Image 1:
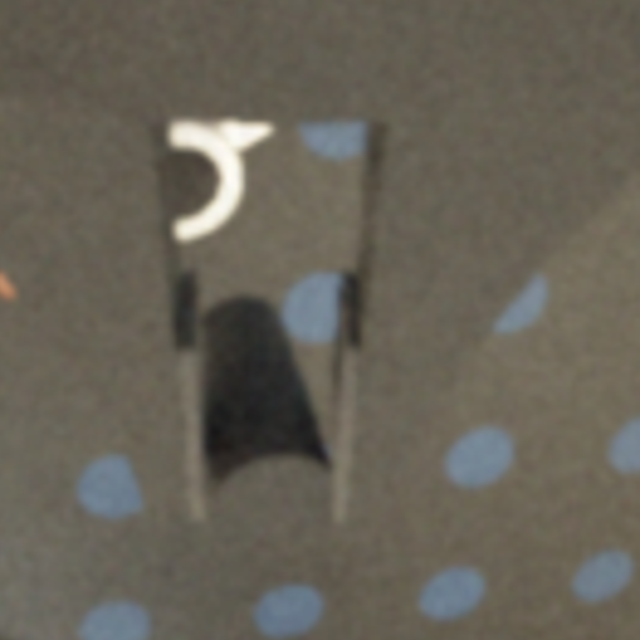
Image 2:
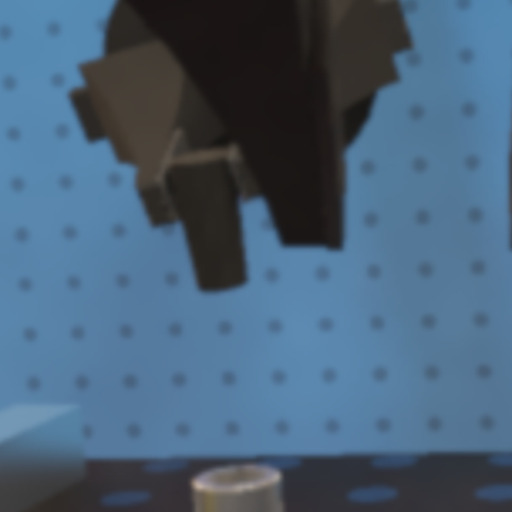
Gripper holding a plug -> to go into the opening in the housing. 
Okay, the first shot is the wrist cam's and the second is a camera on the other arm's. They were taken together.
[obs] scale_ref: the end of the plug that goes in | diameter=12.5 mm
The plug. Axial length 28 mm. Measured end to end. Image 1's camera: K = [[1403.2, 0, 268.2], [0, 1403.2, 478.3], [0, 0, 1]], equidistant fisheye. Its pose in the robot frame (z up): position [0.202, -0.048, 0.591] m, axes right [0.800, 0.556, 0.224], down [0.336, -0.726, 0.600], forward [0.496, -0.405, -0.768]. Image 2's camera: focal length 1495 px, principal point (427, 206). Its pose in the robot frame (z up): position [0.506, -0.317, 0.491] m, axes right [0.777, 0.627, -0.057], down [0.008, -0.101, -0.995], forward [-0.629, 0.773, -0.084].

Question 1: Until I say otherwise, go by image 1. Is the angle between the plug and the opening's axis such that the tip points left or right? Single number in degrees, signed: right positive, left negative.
6
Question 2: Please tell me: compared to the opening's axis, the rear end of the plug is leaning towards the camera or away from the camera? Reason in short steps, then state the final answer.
If it were straight, the plug would be seen about 34° from end-on
It's seen about 41° from end-on
Its rear end leans 41 - 34 = 7° away from the camera, so its tip points towards the camera
So: away
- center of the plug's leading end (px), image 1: (239, 330)
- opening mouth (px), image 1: (180, 183)
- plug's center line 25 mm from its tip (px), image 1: (272, 481)
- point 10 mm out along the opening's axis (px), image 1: (193, 214)
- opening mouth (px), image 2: (236, 476)
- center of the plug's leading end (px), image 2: (223, 284)
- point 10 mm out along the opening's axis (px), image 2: (233, 430)
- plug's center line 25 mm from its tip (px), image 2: (203, 169)
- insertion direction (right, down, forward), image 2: [0.06, 0.99, 0.08]
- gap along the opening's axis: 41.2 mm
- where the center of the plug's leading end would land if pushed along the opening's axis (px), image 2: (236, 476)
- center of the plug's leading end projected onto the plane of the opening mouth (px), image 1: (180, 184)
